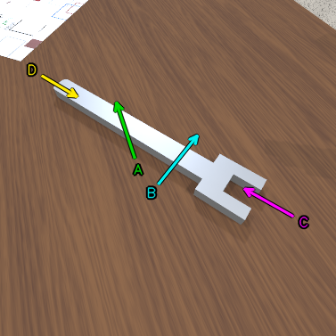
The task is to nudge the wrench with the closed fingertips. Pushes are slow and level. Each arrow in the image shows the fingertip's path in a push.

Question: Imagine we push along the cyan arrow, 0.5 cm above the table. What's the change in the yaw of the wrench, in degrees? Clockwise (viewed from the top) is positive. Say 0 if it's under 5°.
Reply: -23
